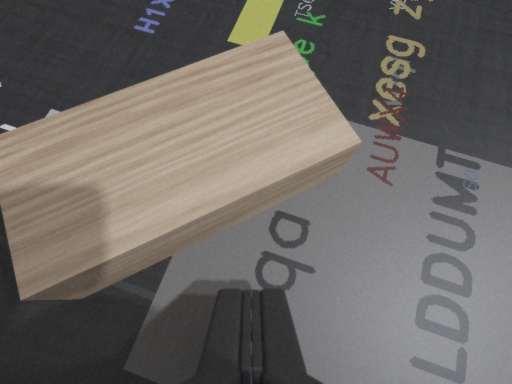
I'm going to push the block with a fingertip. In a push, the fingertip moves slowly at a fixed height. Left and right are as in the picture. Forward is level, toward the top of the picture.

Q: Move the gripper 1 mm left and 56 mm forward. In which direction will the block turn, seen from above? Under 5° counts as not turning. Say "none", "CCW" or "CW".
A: CCW

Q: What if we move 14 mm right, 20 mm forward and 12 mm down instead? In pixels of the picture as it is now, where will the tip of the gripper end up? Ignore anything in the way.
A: (285, 257)
